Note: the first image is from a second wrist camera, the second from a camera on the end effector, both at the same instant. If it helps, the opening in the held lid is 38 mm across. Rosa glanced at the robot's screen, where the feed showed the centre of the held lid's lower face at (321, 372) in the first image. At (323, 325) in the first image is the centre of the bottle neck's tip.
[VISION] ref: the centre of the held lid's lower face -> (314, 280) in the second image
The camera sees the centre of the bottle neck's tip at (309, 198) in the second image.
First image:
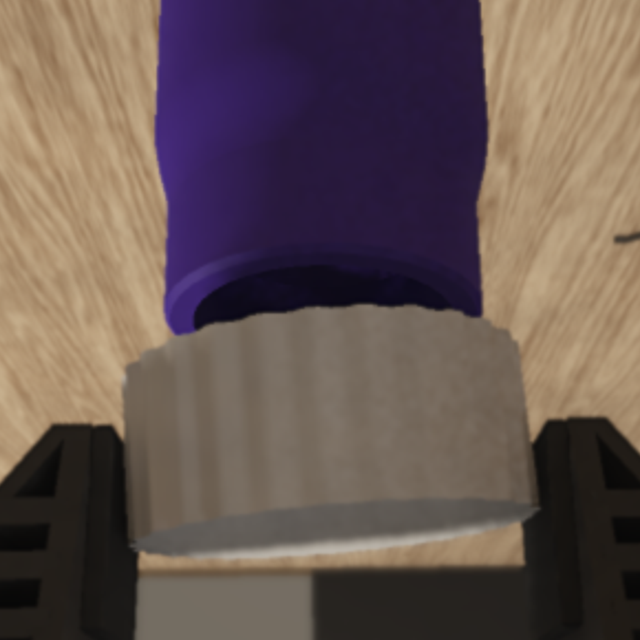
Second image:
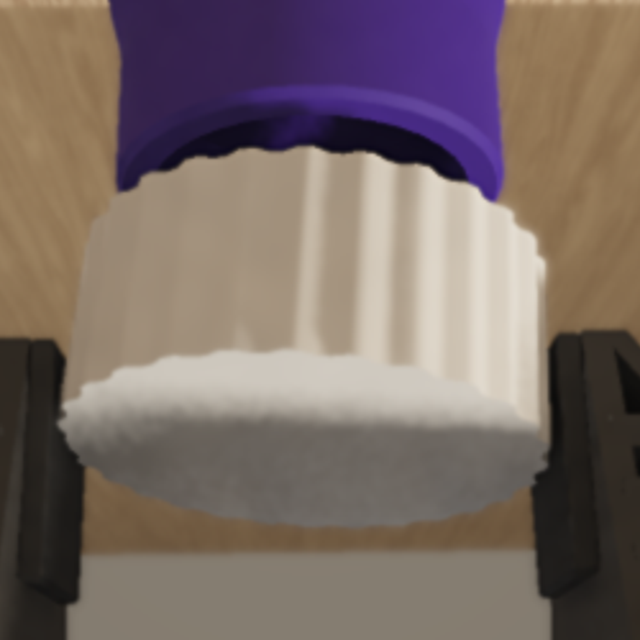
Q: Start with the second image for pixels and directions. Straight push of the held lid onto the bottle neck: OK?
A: No. Swing the held lid's back end 4.2 degrees right and 5.7 degrees farther from the camera, pivoting on its leading end. Shift the held lid 3.2 mm closer to the camera. Then push it straight on.
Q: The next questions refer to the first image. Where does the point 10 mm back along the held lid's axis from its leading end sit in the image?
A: (329, 461)
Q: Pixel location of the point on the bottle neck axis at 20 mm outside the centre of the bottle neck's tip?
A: (325, 493)
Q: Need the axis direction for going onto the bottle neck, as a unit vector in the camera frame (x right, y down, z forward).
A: [-0.01, -0.96, 0.29]
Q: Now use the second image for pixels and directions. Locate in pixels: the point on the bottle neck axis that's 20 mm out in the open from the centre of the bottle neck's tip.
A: (312, 399)
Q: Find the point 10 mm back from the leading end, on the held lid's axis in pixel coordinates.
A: (307, 375)
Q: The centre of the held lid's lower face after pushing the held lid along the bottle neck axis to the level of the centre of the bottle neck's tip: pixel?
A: (313, 213)
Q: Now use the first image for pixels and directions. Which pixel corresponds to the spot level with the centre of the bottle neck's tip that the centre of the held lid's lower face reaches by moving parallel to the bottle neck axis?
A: (320, 313)
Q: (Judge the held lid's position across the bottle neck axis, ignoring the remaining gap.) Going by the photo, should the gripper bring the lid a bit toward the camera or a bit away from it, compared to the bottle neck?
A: A bit away from the camera, 3.2 mm.
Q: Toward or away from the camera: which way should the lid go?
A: Away from the camera
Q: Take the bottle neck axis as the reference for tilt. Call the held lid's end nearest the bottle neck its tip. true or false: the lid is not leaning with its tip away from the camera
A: true
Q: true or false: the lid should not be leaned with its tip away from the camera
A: false
